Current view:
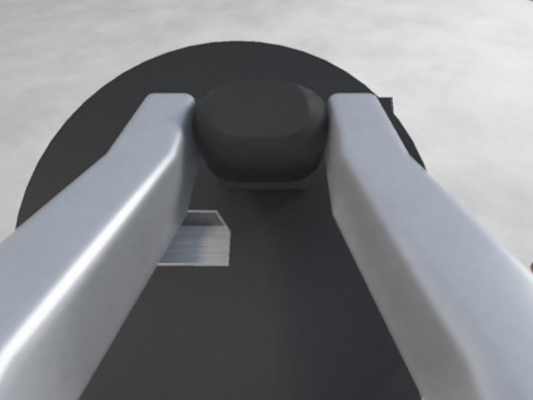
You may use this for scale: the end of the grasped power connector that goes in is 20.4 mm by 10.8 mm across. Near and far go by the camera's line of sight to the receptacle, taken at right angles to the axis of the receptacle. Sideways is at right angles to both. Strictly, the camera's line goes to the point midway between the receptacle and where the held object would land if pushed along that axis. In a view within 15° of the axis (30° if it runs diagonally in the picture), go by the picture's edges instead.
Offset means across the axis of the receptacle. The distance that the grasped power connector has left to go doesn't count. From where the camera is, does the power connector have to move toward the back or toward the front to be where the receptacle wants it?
front

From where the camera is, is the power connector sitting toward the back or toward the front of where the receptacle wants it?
back

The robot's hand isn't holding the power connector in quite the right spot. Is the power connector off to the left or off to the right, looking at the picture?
It's off to the right.

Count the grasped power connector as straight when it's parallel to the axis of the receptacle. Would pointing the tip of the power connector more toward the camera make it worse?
No

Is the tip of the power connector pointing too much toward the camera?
No
